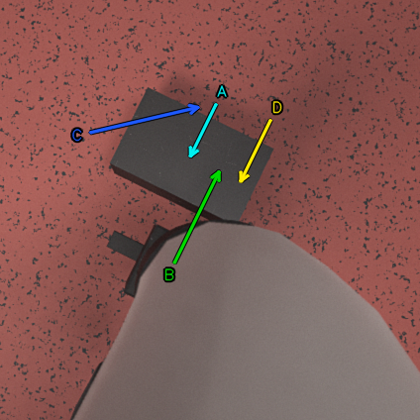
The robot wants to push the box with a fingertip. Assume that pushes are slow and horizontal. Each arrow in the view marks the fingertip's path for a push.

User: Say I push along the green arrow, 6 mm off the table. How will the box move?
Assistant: It slides, and turns counterclockwise by about 30° (seen from above).
